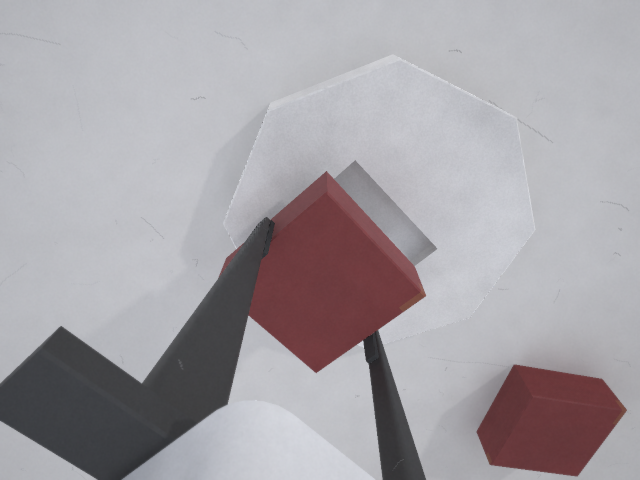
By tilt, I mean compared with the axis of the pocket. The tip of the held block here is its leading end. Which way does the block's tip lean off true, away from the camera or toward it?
Away
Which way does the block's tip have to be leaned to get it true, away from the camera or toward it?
Toward
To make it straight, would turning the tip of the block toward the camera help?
Yes
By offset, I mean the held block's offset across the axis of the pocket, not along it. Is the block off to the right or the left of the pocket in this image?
The left
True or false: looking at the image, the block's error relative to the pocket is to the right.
False
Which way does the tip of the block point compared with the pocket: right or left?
Right
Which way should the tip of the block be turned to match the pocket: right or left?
Left
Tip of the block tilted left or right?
Right
